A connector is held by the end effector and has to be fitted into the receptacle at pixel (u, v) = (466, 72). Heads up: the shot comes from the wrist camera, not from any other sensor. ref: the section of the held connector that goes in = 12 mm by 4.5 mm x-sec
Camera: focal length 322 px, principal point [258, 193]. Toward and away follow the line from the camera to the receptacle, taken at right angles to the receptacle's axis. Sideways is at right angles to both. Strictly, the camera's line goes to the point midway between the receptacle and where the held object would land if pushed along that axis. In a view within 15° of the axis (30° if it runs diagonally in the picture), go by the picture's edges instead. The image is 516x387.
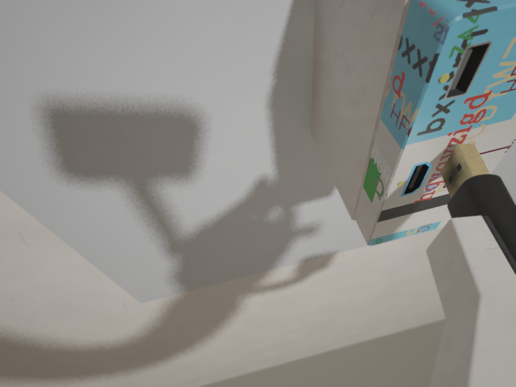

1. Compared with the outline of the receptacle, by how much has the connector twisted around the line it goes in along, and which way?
Clockwise, 3.1°.
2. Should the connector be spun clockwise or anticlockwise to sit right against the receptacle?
anticlockwise
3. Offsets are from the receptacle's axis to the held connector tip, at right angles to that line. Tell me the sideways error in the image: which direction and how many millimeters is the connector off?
Left, 13.8 mm
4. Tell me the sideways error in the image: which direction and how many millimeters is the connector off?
Left, 13.8 mm
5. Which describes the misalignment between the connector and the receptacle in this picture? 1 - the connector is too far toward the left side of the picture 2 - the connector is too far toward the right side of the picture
1
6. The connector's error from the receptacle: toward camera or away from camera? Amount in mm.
Away from camera, 26.0 mm.
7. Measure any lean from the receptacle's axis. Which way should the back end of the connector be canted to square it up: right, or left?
It should be canted right.
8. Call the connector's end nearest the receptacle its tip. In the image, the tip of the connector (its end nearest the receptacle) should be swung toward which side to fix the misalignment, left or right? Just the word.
left
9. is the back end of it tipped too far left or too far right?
left
